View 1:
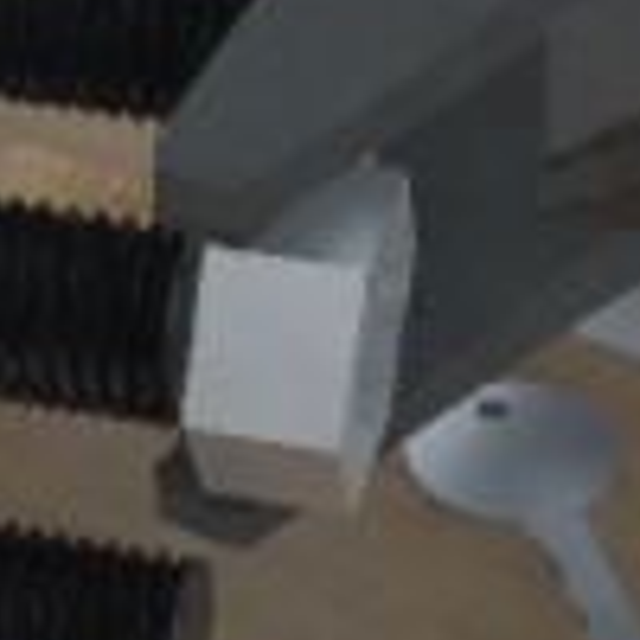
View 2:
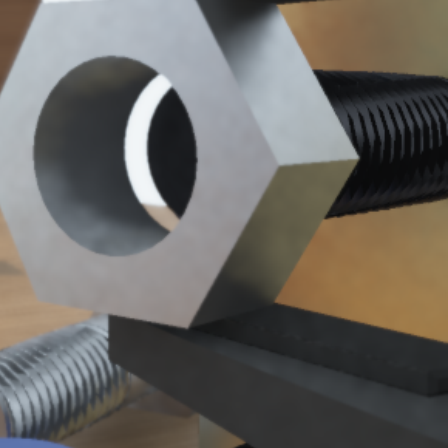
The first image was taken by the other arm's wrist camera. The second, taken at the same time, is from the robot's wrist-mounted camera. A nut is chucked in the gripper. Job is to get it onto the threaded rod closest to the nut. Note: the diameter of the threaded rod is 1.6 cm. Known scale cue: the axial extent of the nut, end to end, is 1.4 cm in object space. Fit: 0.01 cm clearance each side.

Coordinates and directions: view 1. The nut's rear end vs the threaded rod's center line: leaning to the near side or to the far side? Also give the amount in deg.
0°

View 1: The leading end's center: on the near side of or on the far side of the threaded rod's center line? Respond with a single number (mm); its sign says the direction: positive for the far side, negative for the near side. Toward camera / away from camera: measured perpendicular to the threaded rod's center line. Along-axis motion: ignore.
0.1
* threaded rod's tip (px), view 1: (197, 317)
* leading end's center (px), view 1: (225, 321)
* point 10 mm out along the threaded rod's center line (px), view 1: (310, 335)
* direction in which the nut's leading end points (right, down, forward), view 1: [-0.96, -0.20, 0.19]
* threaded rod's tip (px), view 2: (213, 149)
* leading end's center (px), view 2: (200, 150)
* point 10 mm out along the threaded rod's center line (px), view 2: (151, 153)
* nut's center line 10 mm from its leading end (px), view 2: (135, 154)
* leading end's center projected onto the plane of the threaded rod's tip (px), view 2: (214, 149)
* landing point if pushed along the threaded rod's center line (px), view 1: (198, 316)
